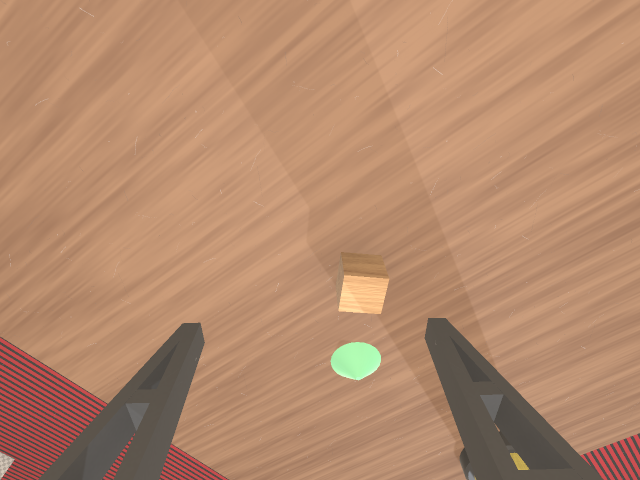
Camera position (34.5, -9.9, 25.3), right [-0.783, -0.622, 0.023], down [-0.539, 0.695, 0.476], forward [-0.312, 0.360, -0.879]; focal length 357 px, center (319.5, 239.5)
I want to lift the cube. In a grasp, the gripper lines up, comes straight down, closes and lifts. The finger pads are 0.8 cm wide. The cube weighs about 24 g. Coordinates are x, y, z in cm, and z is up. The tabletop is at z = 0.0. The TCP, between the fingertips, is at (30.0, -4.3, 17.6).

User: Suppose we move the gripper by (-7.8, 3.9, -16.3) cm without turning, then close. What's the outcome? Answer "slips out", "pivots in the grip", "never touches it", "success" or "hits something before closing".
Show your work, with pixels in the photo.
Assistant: Open fingertips: (320, 262) and (400, 261)
Their height above the table: 1.3 cm
Way in: clear.
The fingers overlap it by 2.1 cm from their tips.
Width at the pads: 3.3 cm
Once gripped, the pads press on it head-on.
Weight: about 24 g
Center of mass: (360, 282), 1.6 cm horizontally from the middle of where it's gripped
The pads can hold that.
Answer: success
